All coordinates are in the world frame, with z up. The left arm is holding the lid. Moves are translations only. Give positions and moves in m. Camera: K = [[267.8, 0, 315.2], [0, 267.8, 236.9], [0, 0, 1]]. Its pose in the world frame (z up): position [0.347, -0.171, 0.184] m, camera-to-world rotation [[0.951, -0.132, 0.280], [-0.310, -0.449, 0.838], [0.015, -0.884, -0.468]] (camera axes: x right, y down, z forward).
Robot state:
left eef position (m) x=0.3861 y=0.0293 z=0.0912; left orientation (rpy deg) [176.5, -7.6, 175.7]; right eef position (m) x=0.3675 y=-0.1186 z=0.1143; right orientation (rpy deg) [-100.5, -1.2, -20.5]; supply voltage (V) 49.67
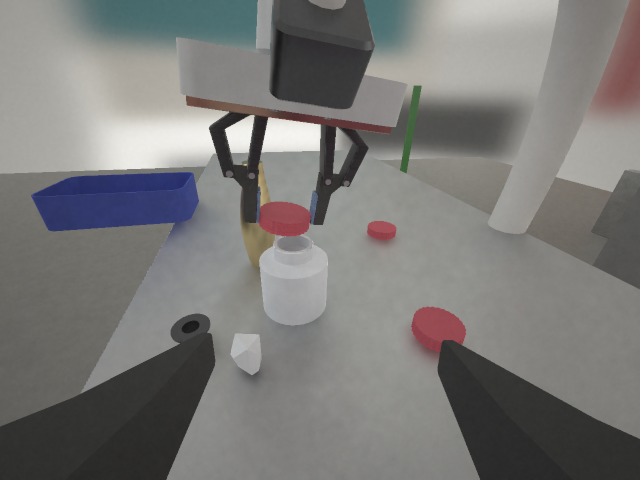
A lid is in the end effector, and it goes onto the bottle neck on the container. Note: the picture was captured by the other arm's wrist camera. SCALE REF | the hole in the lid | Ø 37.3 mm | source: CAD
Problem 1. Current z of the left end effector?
0.0912
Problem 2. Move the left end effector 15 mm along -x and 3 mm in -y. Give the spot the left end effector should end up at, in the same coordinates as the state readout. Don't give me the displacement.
x=0.3711 y=0.0263 z=0.0912
